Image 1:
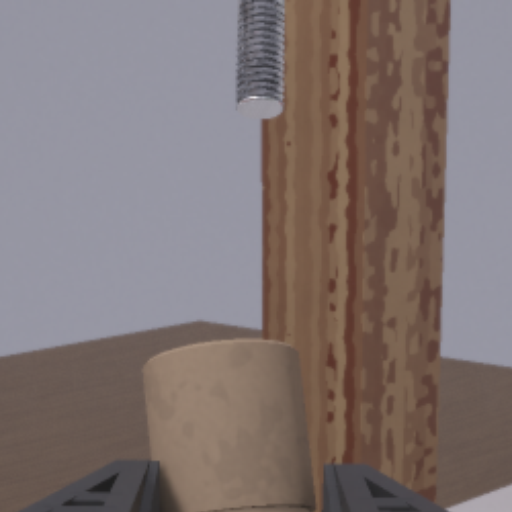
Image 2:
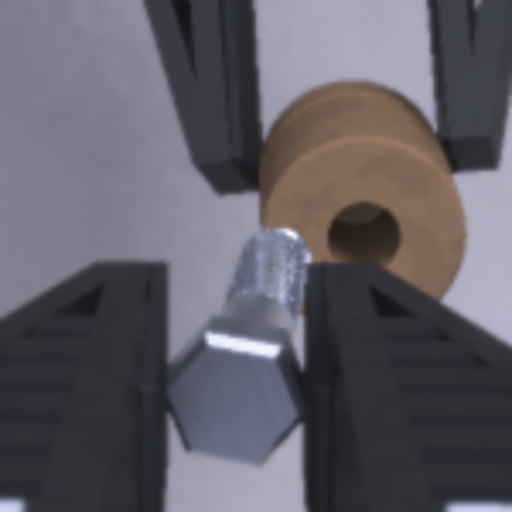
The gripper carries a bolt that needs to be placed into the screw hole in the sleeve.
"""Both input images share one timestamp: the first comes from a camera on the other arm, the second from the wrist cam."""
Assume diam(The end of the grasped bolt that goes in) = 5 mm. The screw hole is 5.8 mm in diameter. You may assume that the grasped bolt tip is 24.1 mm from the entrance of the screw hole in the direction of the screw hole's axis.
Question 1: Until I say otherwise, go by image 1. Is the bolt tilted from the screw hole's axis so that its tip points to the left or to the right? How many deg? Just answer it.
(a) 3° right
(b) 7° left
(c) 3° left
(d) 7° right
b
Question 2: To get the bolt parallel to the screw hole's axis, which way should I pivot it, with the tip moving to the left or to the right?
right
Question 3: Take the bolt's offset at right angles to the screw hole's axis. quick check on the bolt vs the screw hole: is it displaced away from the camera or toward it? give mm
toward the camera, 5.3 mm
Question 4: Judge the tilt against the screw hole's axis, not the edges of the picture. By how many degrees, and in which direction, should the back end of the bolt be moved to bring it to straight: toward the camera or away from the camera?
3°, toward the camera
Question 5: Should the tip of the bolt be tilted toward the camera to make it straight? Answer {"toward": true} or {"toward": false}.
{"toward": false}
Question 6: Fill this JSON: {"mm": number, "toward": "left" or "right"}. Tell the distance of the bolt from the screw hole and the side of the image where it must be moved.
{"mm": 6.8, "toward": "left"}
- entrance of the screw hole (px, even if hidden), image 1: (220, 358)
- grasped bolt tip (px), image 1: (259, 109)
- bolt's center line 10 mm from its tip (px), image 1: (261, 19)
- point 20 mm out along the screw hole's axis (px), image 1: (200, 174)
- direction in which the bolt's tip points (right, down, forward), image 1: [-0.02, 0.98, -0.19]
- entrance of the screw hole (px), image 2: (364, 237)
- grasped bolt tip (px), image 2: (276, 260)
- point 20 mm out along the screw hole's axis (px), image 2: (377, 309)
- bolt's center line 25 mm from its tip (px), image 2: (234, 397)
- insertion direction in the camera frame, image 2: [0.02, -0.27, 0.96]
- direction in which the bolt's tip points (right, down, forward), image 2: [0.14, -0.33, 0.93]
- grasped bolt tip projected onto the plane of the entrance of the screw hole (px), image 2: (272, 179)
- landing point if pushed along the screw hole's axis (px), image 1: (285, 339)
